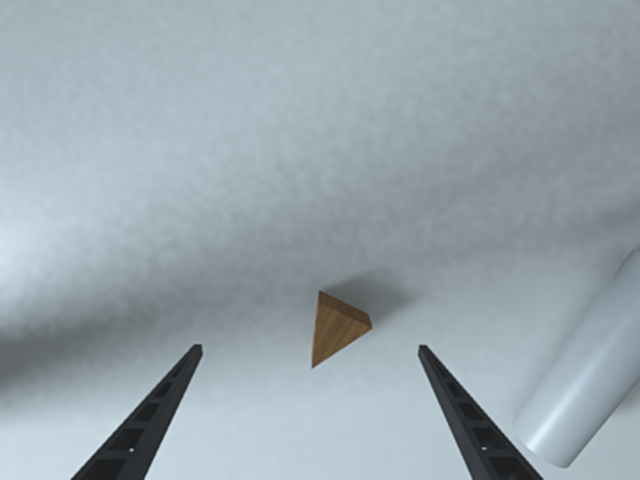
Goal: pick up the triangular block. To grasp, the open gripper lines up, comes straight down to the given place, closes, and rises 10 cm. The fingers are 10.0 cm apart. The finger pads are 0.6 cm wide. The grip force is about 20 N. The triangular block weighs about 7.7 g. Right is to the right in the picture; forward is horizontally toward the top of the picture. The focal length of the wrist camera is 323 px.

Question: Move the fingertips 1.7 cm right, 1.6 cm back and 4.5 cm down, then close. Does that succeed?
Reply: Yes

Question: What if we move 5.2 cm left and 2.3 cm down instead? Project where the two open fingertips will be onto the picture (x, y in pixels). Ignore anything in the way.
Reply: [116, 323] and [308, 324]
